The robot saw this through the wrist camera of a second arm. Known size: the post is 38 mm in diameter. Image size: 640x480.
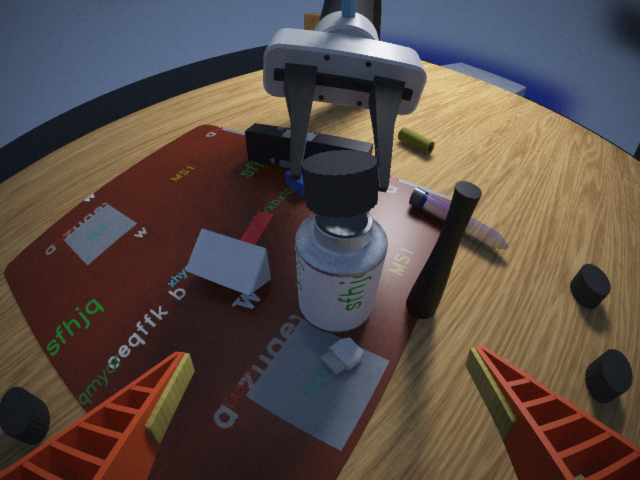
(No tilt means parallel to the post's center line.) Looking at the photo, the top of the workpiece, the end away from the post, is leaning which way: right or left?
left

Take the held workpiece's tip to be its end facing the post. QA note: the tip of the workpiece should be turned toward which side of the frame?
Left

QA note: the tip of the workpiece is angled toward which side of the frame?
Right

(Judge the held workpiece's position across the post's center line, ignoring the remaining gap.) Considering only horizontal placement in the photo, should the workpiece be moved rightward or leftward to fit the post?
It should be moved rightward.

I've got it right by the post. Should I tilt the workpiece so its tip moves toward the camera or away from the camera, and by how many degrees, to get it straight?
Tip away from the camera, 11°
